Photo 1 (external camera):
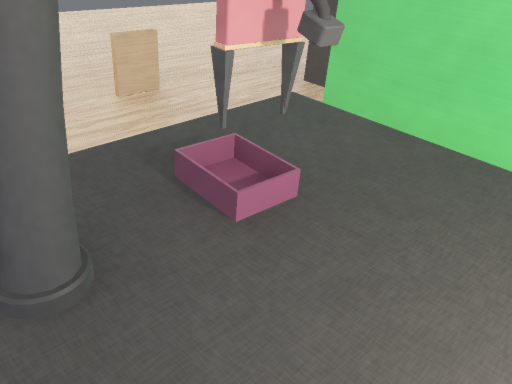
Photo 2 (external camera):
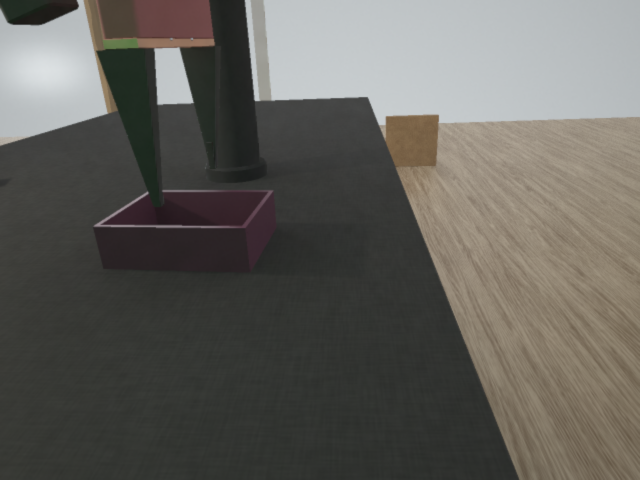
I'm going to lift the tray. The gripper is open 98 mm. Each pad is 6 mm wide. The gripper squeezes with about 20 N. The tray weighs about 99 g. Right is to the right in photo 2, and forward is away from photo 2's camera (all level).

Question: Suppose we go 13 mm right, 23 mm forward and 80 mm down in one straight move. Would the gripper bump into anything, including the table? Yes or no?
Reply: Yes
